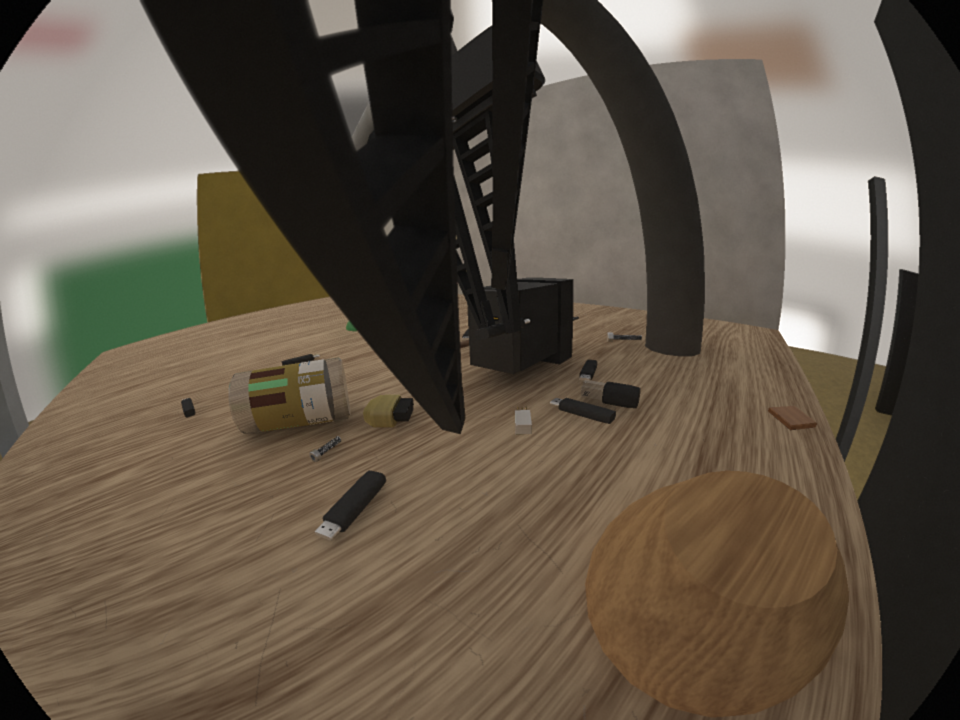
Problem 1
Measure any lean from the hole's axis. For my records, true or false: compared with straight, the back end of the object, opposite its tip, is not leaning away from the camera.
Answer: False
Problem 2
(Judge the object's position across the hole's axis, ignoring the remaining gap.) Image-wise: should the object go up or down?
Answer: Up
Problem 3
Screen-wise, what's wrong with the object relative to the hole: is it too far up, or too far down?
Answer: It's too far down on the screen.
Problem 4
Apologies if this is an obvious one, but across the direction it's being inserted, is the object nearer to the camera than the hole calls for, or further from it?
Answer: nearer
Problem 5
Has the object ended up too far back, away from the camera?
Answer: No
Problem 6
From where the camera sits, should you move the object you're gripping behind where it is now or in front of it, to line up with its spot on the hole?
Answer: Behind
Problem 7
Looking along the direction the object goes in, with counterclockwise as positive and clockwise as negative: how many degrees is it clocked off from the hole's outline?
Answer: 17°
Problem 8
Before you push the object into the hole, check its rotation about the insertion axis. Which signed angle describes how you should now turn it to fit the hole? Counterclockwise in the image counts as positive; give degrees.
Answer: -17°
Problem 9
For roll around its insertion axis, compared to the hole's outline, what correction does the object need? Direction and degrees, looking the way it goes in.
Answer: Clockwise 17°
